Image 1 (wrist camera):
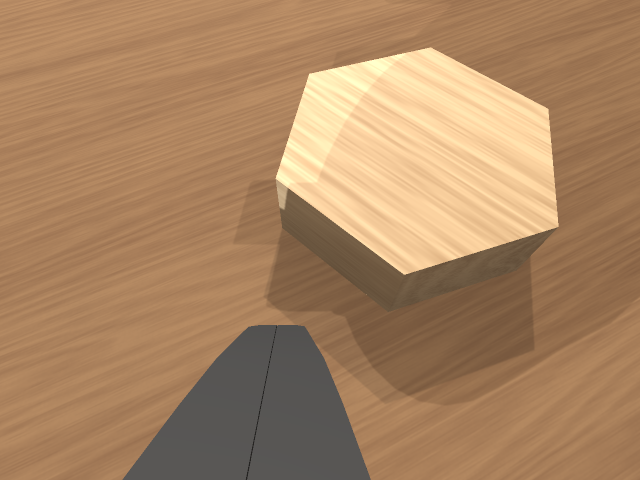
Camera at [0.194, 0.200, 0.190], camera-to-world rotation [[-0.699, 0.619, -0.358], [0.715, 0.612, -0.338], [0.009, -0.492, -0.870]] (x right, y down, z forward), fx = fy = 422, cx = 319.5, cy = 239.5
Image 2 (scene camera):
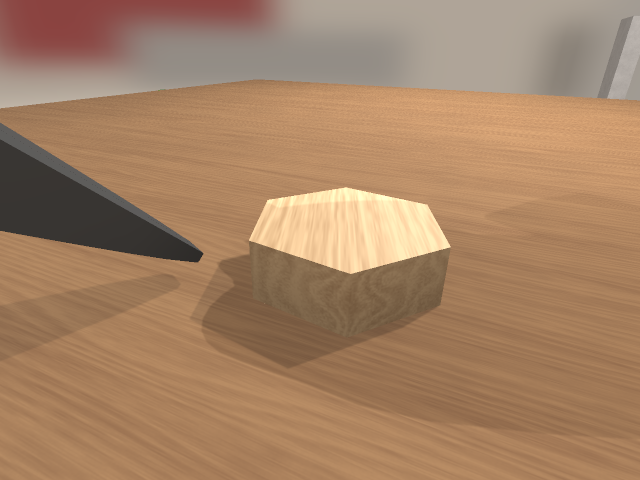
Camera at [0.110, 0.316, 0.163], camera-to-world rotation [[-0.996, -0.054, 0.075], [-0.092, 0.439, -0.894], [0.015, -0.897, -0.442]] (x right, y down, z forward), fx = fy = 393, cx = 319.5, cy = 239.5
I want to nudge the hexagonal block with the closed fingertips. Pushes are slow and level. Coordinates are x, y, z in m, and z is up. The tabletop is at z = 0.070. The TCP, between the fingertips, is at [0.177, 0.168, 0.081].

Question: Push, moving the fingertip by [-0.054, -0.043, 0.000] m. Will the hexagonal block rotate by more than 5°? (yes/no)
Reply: yes

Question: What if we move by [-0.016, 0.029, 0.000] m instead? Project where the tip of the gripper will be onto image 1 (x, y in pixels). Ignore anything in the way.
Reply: [400, 365]

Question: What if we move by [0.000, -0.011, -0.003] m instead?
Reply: [252, 307]

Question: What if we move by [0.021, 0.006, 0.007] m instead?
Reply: [224, 403]

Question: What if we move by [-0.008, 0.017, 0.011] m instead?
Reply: [347, 339]
